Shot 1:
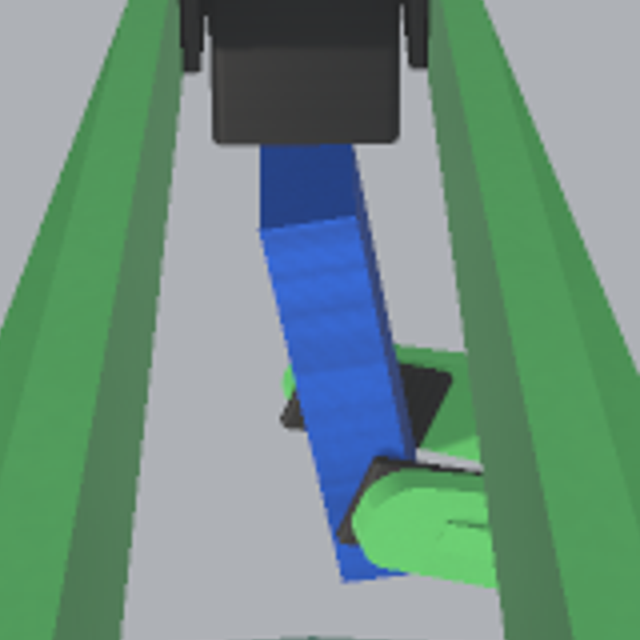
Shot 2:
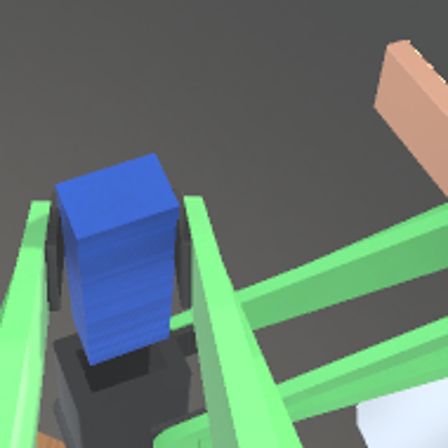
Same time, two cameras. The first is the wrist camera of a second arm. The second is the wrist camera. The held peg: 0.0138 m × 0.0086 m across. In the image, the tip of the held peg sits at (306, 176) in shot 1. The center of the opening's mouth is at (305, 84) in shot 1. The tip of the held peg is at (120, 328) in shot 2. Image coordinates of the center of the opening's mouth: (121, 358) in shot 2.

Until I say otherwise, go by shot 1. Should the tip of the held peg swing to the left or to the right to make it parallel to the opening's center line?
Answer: right

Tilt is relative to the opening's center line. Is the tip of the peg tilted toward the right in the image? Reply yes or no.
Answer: no

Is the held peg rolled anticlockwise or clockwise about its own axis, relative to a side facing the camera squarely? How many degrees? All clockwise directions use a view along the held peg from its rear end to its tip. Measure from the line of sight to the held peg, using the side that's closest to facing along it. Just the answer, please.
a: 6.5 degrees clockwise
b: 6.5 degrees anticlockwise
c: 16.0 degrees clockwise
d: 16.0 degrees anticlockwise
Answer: b

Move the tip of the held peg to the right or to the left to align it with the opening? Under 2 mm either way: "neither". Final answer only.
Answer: neither

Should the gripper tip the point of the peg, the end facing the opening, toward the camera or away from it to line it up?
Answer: Away from it

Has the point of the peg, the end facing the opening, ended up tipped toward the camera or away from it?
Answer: Toward the camera

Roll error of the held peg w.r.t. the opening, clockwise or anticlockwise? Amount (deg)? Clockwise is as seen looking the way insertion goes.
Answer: 0.0 degrees

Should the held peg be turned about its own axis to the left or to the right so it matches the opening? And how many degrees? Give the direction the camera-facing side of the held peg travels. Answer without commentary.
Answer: 0.0 degrees

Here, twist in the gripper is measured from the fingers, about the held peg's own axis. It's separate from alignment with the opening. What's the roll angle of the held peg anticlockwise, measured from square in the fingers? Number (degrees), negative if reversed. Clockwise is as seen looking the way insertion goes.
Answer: 18.9
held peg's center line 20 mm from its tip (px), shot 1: (343, 346)
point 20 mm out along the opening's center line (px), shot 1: (307, 273)
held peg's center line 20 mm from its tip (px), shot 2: (119, 275)
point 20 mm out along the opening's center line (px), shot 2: (119, 292)
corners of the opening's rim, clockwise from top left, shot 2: (75, 350), (149, 326), (168, 367), (91, 393)
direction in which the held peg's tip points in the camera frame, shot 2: [0.01, 0.54, 0.84]
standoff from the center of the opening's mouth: 10 mm
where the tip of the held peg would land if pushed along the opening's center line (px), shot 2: (121, 358)
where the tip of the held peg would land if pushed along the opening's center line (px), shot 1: (305, 84)
